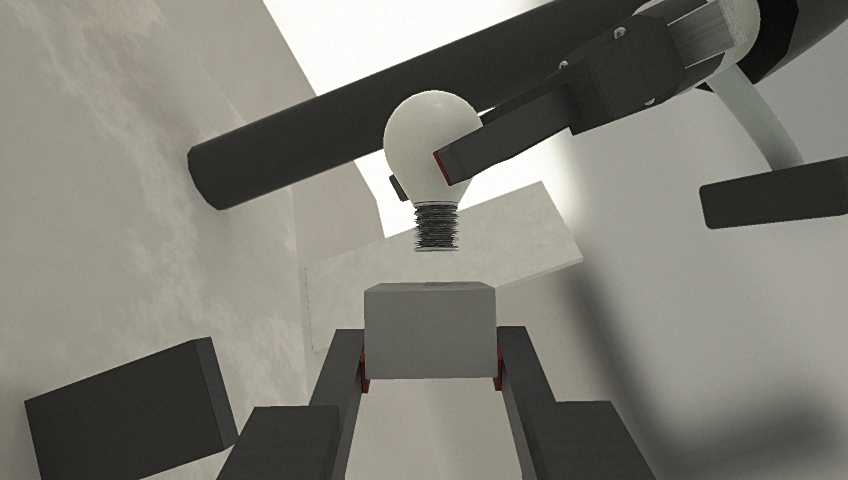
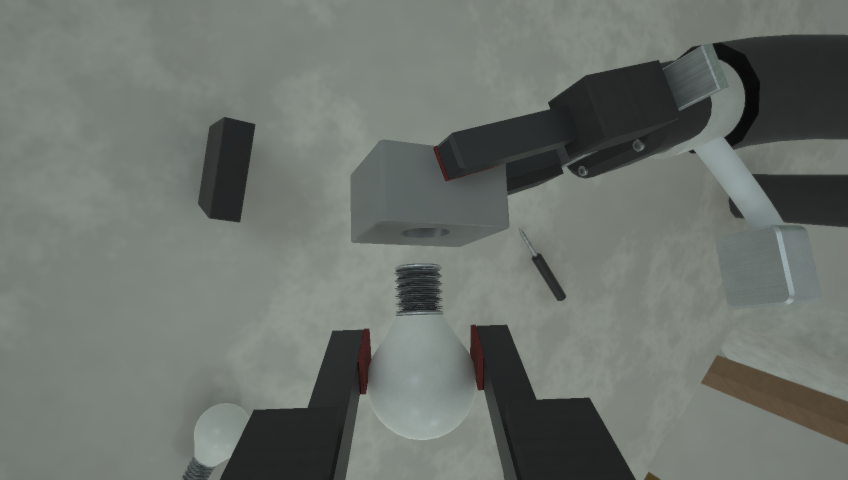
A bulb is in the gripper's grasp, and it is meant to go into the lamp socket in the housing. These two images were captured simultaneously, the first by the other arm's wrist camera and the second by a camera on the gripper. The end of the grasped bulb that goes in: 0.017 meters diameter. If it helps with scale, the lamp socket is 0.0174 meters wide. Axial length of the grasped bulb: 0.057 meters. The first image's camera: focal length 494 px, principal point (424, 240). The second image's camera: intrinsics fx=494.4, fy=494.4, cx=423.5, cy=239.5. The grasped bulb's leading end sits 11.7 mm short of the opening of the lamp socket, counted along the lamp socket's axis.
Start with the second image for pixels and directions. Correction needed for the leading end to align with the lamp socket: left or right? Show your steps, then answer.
Leading end at (418, 266), lamp socket at (425, 233)
Gap along the axis ≈ 11.7 mm
Pushed straight in, it lands at (417, 233)
Its miss has a component of 8.2 px left
Scale that way ≈ 2.84 px/mm
Offset = 8.2 / 2.84 = 2.9 mm
Final answer: Right
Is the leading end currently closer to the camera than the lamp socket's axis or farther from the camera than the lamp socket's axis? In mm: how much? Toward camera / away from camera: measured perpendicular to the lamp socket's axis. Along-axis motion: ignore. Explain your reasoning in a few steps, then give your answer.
The second image: leading end at (418, 266), lamp socket at (425, 233)
The first image: leading end at (436, 251), lamp socket at (442, 284)
Let g be the gap along the axis, d the offset away from the second image's camera, and s the offset to the right in the second image
s ≈ -2.9 mm
In the second image it looks 11.6 mm out along the axis: 0.98 g + 0.2 d = 11.6
In the first image it looks -1.9 mm across the axis (right is positive): -0.91 d + 0.41 s = -1.9
Solving: g = 11.7 mm, d = 0.8 mm
Final answer: Farther, 0.8 mm
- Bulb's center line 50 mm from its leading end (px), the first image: (433, 112)
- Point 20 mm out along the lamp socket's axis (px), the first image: (441, 227)
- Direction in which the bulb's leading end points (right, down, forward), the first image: [0.02, 1.00, -0.04]
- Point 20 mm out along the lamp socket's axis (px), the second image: (427, 290)
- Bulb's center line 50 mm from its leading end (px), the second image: (422, 417)
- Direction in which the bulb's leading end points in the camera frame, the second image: [-0.03, -0.98, 0.19]
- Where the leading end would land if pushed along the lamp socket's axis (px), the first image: (437, 284)
